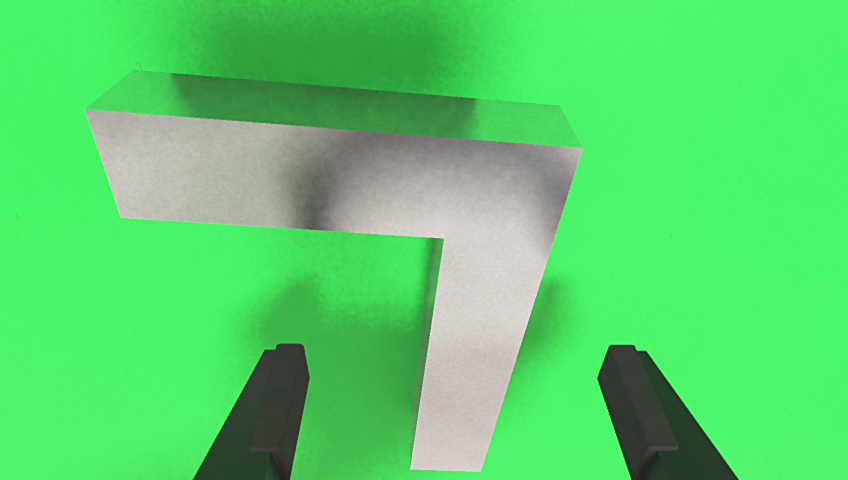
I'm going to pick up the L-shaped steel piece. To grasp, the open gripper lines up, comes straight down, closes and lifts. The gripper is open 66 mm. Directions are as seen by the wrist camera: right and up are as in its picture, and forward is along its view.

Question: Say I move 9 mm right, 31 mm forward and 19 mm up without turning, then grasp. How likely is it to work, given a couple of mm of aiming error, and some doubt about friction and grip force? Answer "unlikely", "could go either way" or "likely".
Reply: likely
